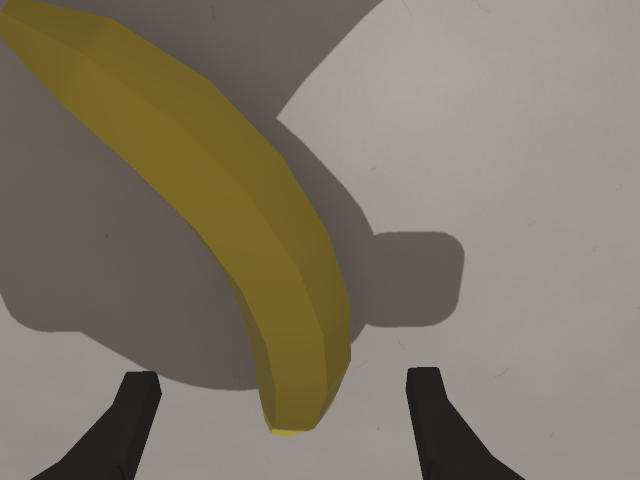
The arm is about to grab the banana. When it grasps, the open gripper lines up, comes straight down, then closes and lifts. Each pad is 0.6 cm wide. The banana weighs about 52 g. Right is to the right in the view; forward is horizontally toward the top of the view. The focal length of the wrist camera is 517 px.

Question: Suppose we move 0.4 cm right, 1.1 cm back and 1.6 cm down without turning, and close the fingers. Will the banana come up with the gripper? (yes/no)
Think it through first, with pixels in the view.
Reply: Open fingertips: [192, 368] and [407, 365]
Their height above the table: 0.5 cm
Way in: clear.
The fingers overlap it by 1.7 cm from their tips.
Width at the pads: 2.4 cm
Once gripped, the pads press on it about 5° from head-on.
Weight: about 52 g
Center of mass: [248, 256], 4.5 cm horizontally from the middle of where it's gripped
The pads can hold that.
Answer: yes

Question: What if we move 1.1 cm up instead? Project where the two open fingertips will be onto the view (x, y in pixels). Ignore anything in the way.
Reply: [148, 416] and [412, 412]

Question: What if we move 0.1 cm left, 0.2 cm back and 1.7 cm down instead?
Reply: [172, 341] and [392, 338]

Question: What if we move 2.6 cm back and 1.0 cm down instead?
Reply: [181, 419] and [394, 416]

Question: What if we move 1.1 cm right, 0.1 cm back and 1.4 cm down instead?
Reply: [210, 347] and [435, 344]

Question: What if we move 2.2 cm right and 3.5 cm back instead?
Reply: [252, 466] and [469, 463]
